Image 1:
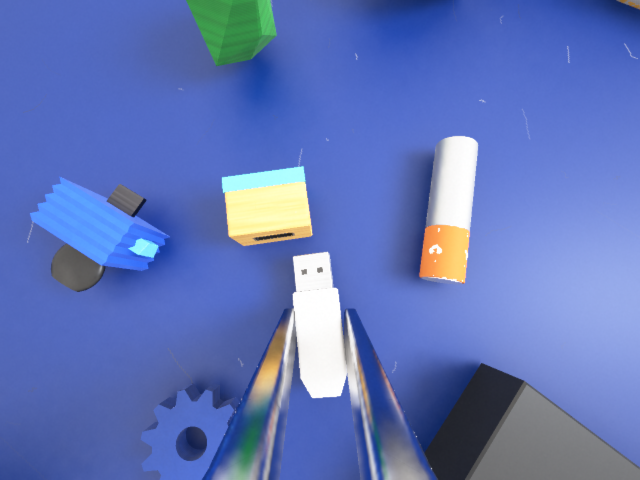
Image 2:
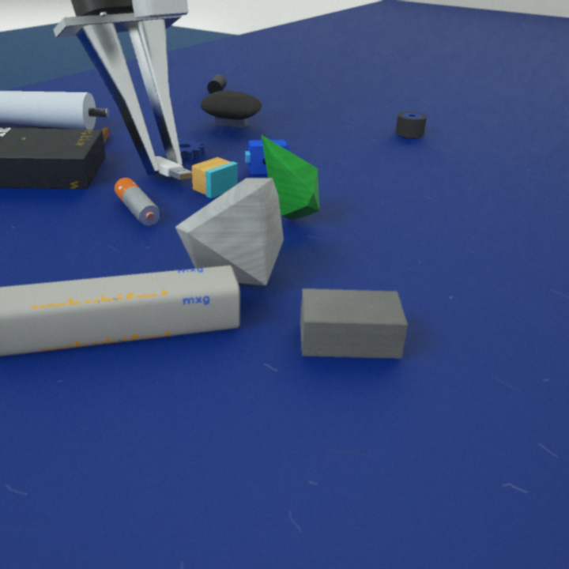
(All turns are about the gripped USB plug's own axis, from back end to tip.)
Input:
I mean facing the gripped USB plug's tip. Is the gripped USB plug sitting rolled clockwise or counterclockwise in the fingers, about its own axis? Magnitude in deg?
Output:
Clockwise, 9°
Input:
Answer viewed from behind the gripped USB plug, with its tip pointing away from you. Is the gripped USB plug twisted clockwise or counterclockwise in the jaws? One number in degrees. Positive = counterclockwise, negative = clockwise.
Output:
9
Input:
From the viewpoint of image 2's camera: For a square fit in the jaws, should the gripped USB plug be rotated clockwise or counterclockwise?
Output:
Counterclockwise
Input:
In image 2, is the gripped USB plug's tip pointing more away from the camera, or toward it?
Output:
Toward
